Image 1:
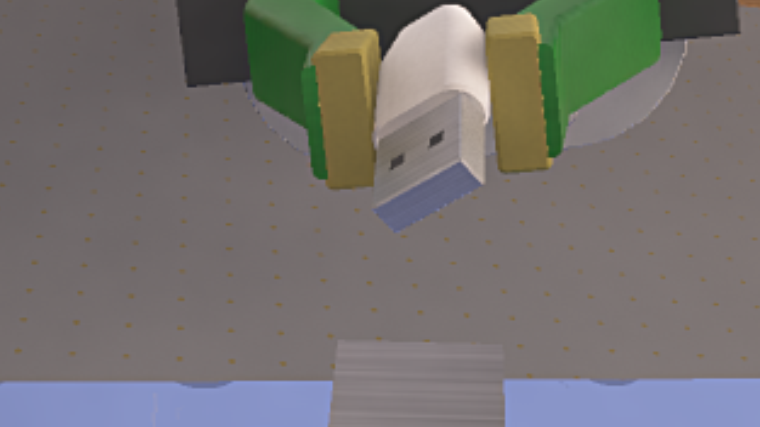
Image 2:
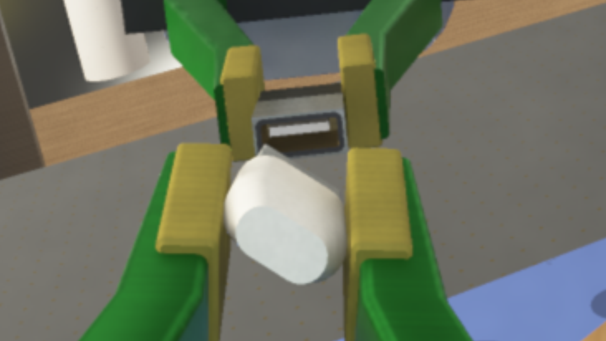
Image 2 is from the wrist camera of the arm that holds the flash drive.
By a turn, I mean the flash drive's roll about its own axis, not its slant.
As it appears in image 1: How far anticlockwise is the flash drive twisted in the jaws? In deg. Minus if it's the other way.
+29.8
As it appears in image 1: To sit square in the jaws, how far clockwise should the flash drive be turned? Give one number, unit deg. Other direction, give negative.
+29.8
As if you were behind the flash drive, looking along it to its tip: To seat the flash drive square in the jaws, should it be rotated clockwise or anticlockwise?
Anticlockwise
